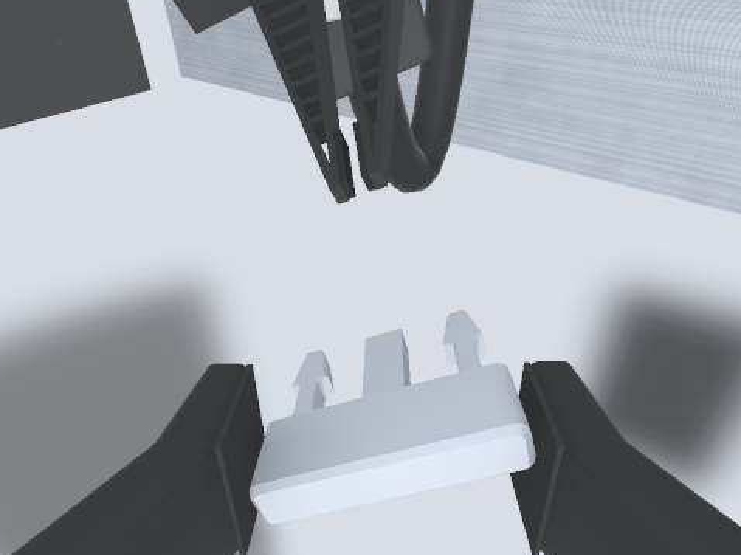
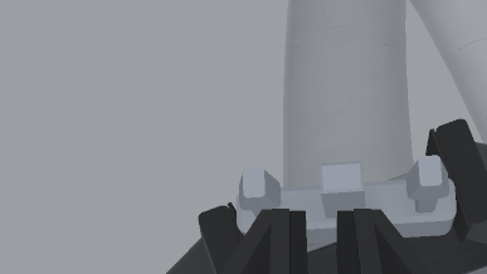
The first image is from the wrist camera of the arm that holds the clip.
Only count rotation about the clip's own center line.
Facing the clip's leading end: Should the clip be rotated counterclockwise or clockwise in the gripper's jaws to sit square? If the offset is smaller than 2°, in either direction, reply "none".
Counterclockwise

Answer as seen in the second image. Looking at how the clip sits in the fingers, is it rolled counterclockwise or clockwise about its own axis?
Clockwise

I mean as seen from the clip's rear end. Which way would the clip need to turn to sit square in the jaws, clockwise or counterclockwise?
Clockwise

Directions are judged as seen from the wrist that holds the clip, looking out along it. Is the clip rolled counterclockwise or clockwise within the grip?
Counterclockwise
